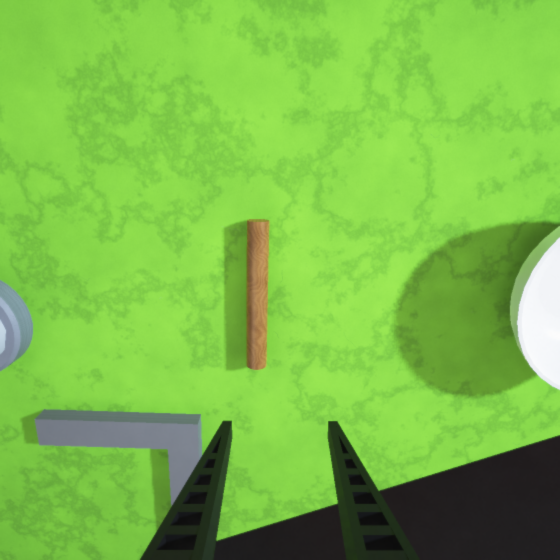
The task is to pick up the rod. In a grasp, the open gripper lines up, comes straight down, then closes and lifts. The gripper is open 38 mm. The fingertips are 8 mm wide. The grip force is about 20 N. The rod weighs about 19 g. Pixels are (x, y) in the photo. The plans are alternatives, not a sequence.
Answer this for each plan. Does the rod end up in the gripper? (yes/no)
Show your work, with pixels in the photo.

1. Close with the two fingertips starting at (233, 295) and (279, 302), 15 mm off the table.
Way in: clear.
The fingers overlap it by 3 mm from their tips.
They meet a corner or a slope.
That's too steep for friction to hold.
Answer: no

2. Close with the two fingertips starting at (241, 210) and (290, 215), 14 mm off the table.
Way in: clear.
Between the pads: nothing. They close 3 mm to the side of it.
Answer: no

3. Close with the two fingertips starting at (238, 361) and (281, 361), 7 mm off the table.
Way in: clear.
The fingers overlap it by 10 mm from their tips.
Width at the pads: 17 mm
Once gripped, the pads press on it head-on.
Weight: about 19 g
Center of mass: (257, 296), 62 mm horizontally from the middle of where it's gripped
The pads can hold that.
Answer: yes

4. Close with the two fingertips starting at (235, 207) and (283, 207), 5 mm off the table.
Way in: clear.
Between the pads: nothing. They close 5 mm to the side of it.
Answer: no

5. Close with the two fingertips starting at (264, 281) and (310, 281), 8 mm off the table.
Way in: a finger hits the rod at (259, 280).
Answer: no
